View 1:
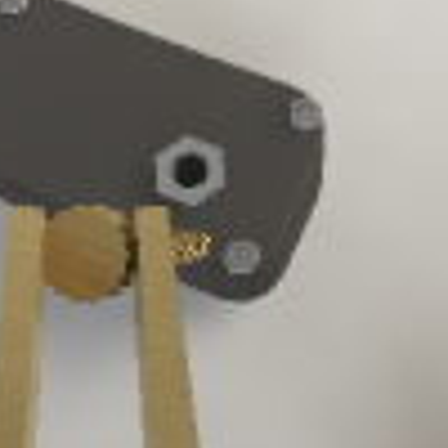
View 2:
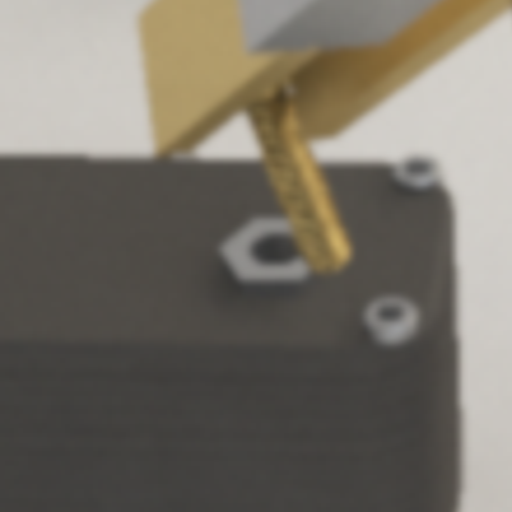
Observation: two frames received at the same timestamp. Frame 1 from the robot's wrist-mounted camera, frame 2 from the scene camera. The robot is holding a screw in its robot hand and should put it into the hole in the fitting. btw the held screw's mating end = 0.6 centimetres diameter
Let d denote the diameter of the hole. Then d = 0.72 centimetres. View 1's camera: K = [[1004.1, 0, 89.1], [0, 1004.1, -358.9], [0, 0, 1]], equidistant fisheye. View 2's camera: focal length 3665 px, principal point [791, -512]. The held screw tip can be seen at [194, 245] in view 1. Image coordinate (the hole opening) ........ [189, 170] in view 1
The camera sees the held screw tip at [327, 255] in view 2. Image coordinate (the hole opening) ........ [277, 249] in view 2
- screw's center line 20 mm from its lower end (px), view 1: [148, 249]
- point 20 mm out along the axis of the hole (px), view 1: [177, 143]
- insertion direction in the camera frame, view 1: [0.19, 0.69, 0.70]
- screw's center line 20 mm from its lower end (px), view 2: [287, 153]
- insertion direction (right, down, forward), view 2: [-0.01, 0.91, 0.42]
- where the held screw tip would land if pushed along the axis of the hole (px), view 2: [331, 321]
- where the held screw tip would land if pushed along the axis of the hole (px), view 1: [199, 254]
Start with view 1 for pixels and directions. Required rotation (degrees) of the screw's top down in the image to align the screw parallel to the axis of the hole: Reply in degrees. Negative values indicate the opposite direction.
-10
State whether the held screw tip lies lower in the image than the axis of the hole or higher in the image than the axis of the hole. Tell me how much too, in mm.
16.9 mm lower
